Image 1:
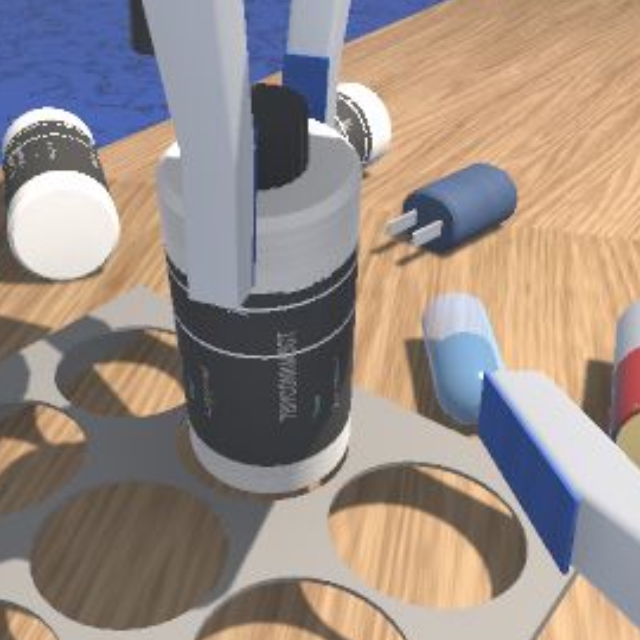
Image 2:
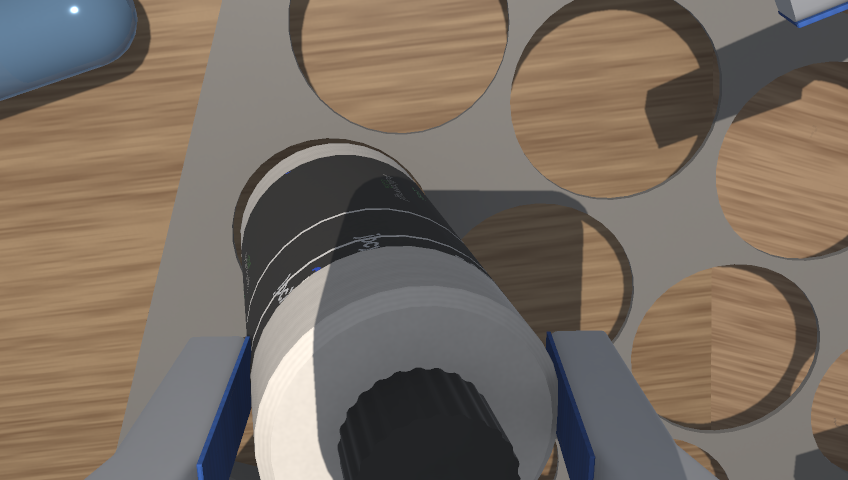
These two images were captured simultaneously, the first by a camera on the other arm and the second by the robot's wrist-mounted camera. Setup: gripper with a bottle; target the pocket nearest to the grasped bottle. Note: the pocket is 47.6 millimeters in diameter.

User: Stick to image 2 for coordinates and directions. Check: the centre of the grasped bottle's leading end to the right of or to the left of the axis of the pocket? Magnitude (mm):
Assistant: 0.2 mm right
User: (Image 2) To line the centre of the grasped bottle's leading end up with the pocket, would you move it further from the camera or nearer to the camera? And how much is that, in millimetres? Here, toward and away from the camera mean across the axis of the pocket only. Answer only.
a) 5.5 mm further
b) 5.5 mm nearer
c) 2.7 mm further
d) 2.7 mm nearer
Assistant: c
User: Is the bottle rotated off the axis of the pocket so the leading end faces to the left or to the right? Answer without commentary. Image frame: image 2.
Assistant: Left
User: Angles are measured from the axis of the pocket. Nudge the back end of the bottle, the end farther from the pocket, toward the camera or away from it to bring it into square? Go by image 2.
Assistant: Away from it
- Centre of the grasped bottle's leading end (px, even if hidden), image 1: (269, 431)
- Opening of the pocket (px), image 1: (261, 438)
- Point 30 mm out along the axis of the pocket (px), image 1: (263, 349)
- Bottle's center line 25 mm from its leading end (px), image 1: (266, 368)
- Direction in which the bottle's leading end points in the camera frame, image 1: [0.07, 0.75, 0.66]
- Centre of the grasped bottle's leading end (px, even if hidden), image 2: (336, 232)
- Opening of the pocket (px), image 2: (334, 237)
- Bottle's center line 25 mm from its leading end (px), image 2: (351, 272)
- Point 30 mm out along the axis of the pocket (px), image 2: (322, 288)
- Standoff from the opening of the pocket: 4.0 mm
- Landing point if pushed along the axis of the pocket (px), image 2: (337, 227)
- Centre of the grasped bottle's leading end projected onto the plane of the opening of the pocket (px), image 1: (269, 442)
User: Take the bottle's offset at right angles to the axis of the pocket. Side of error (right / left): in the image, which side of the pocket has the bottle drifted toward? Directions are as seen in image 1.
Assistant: Right
